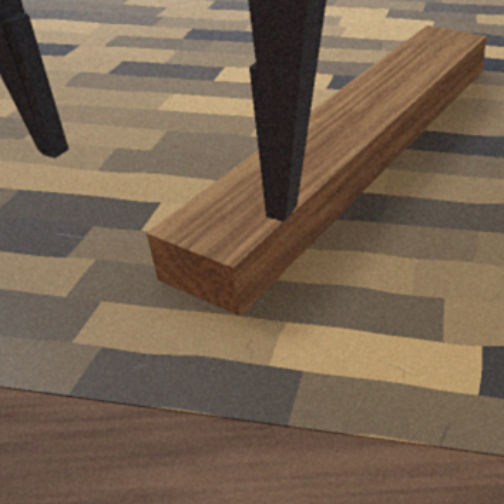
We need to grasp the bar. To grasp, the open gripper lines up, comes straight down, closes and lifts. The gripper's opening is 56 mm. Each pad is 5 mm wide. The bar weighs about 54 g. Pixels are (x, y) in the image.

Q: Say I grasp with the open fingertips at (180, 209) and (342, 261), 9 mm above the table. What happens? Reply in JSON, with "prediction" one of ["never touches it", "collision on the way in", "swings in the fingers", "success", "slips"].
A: {"prediction": "success"}
